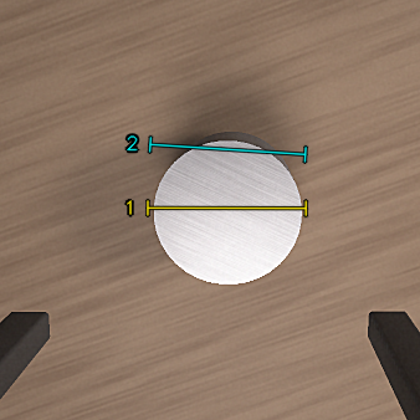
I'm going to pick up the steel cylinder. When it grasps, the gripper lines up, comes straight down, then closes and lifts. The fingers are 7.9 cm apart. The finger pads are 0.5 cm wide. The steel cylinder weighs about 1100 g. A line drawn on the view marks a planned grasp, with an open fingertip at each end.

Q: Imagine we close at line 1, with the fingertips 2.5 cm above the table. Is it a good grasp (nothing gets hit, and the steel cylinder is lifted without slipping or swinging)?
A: Yes.
